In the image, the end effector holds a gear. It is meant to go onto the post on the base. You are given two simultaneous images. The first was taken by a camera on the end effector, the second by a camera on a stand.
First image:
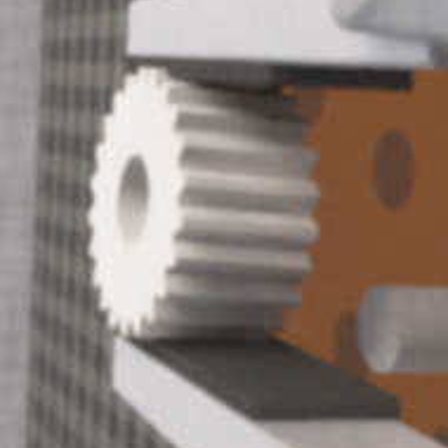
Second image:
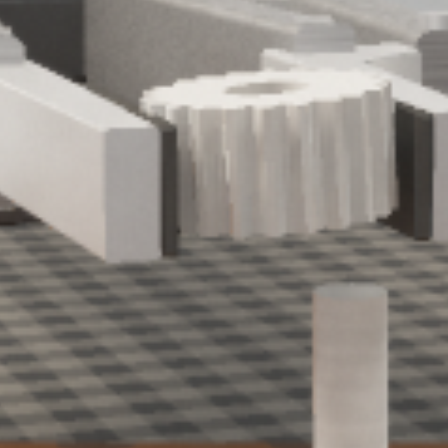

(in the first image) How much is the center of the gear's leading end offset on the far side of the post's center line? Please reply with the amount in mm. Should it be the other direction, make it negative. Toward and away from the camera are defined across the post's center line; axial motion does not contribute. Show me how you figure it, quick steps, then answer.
The first image: leading end at (257, 211), post at (378, 329)
The second image: leading end at (274, 211), post at (350, 291)
Let g be the gap along the axis, d the offset away from the first image's camera, and s the offset downward in the first image
s ≈ -9.9 mm
In the first image it looks 9.6 mm out along the axis: 0.88 g + 0.48 d + 0.02 s = 9.6
In the second image it looks 7.4 mm out along the axis: 0.98 g - 0.19 d + 0.1 s = 7.4
Solving: g = 9.2 mm, d = 3.5 mm
Answer: 3.5
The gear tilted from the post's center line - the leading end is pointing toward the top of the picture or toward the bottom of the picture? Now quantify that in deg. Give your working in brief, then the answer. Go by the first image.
Leading end at (257, 211)
10 mm back along its center line: (149, 201)
If it were straight, that would be at (148, 209)
The difference has a component of 7.2 px toward the top of the picture
At about 11.68 px/mm, that's 7.2 / 11.68 = 0.6 mm
Its tail end leans asin(0.6 / 10) = 3° that way, so its leading end points toward the bottom of the picture
Answer: 3 degrees down
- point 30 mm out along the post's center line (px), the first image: (39, 328)
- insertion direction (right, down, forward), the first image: [0.98, 0.05, 0.21]
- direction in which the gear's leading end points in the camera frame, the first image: [0.97, 0.11, 0.21]
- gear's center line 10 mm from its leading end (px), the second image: (267, 104)
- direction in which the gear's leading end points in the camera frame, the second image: [0.06, 0.98, 0.21]
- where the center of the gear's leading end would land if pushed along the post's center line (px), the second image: (275, 309)
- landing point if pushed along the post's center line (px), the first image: (354, 213)
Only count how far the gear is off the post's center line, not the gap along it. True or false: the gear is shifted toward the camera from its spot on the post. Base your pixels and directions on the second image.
True
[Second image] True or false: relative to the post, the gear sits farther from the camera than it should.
False
